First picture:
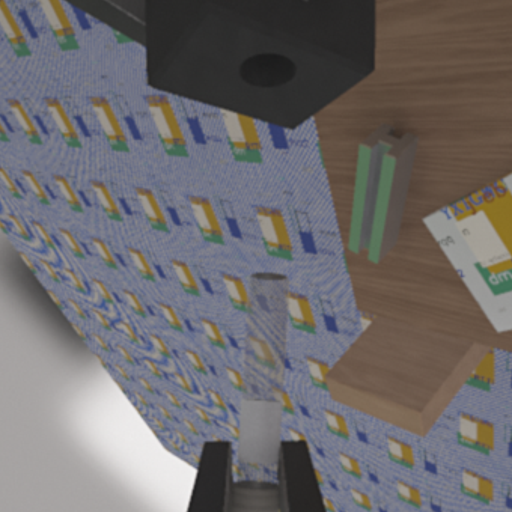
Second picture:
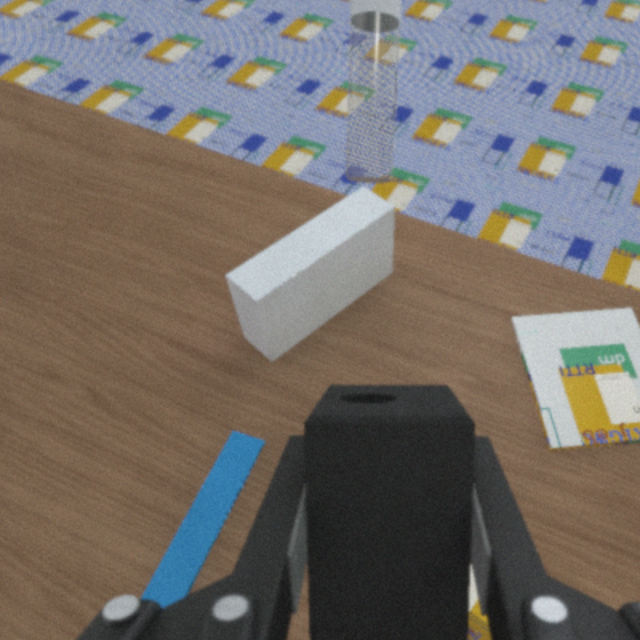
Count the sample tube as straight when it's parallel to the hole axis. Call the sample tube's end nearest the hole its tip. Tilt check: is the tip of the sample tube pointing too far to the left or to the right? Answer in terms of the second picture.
left
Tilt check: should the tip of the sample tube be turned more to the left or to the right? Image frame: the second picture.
right
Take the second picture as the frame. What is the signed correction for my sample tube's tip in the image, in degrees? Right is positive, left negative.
3°
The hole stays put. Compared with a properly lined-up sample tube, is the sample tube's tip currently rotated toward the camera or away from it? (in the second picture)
The tip is rotated 3° away from the camera.
